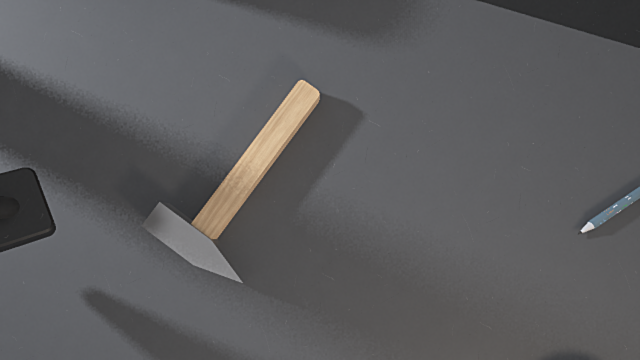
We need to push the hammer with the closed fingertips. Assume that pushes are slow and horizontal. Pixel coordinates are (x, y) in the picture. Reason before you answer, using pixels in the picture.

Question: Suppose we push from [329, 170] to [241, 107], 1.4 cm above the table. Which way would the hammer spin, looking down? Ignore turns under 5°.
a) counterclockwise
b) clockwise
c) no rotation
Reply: Center of mass: [198, 232]
Looking along the push, its line passes 11.7 cm right of the center of mass.
Pushing on the right turns it counterclockwise.
Answer: a
